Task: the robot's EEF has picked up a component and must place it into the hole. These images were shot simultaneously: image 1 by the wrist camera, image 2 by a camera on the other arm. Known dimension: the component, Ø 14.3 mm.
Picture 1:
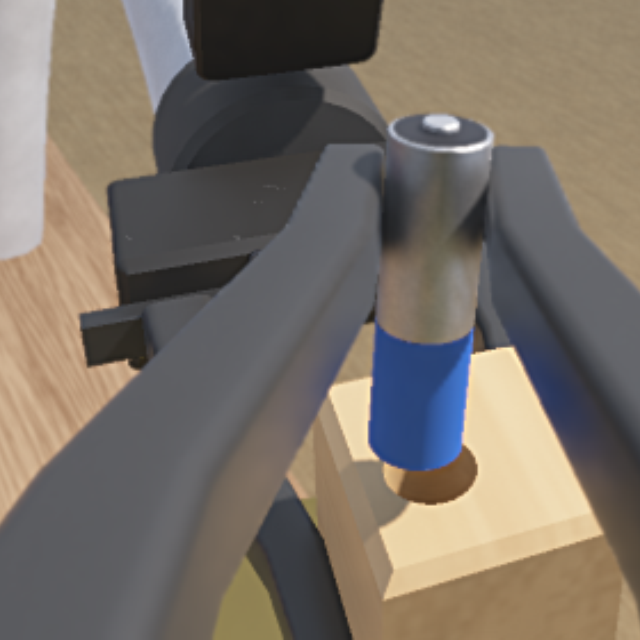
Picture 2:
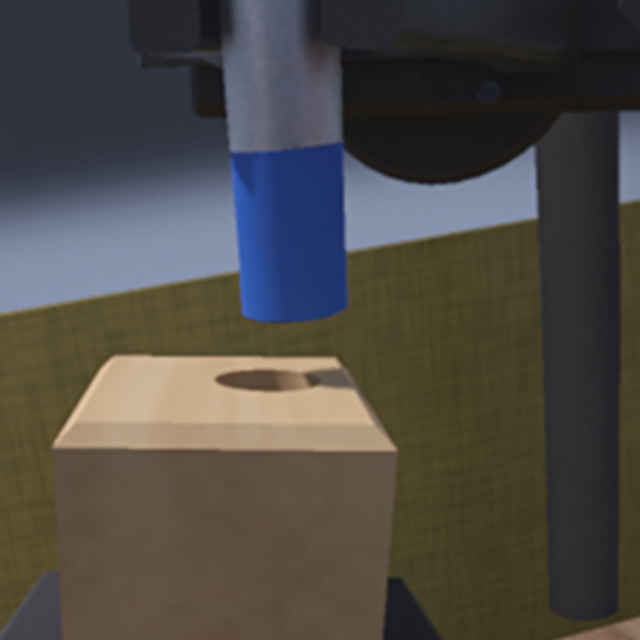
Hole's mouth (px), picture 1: [430, 467]
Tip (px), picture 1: [414, 441]
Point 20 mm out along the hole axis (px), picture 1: [431, 366]
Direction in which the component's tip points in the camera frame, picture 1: [-0.08, 0.95, 0.31]
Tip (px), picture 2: [295, 311]
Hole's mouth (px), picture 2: [268, 379]
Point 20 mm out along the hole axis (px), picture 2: [272, 227]
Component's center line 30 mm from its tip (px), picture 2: [282, 68]
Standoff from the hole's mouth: 9 mm
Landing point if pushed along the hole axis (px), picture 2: [292, 376]
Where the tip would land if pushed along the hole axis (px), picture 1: [414, 486]
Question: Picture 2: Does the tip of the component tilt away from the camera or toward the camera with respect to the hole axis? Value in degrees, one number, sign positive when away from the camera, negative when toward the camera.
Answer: +5.3
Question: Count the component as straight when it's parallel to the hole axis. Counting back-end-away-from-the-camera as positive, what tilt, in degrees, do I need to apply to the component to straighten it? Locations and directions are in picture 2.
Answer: 5.3 degrees
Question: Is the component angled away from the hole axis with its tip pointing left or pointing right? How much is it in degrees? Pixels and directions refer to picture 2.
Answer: Right, 5.4 degrees
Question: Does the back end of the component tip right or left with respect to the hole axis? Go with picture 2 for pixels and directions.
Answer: Left
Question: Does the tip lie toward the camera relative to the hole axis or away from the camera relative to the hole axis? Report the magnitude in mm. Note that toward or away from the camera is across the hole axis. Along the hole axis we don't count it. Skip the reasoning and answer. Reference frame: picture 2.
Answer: Away, 3 mm
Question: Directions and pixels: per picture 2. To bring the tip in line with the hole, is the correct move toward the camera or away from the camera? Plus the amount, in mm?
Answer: Toward, 3 mm
